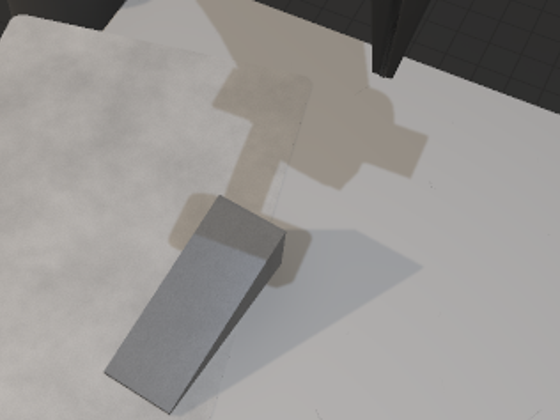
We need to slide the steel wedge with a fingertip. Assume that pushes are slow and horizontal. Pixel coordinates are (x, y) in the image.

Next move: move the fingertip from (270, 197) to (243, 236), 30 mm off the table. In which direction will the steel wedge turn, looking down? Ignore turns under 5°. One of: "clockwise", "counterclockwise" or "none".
none
